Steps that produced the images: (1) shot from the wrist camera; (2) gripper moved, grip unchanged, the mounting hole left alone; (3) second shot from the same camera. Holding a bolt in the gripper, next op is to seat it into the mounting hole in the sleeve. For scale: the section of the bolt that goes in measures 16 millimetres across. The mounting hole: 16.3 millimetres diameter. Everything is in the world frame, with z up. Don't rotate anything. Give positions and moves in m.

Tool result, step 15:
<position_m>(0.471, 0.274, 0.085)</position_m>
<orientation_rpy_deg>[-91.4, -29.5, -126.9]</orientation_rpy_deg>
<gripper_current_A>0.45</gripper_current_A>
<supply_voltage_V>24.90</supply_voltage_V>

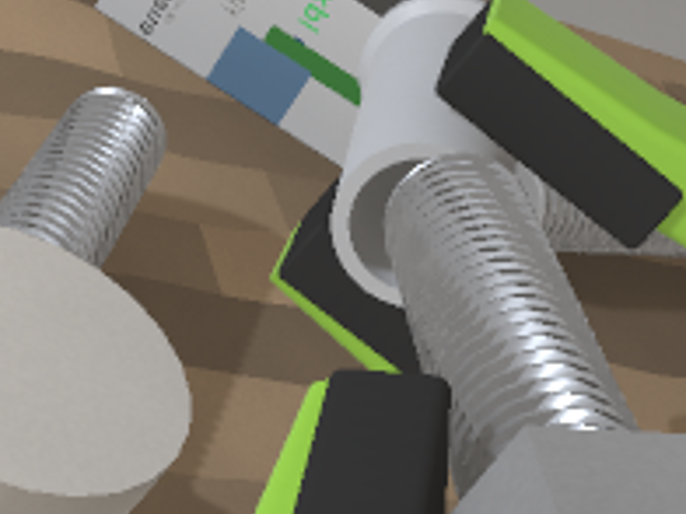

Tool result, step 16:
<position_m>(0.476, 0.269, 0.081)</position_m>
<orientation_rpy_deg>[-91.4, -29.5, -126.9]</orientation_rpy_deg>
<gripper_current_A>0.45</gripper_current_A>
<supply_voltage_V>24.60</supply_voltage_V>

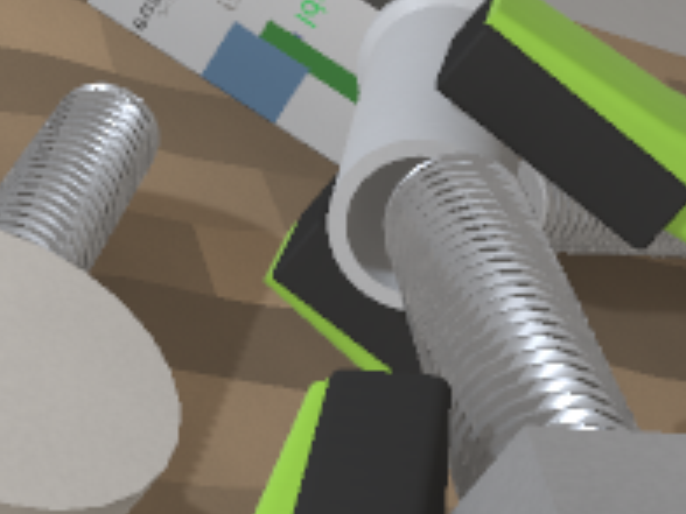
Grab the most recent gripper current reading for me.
0.45 A

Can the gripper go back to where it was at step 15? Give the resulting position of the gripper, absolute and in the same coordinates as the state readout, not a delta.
(0.471, 0.274, 0.085)
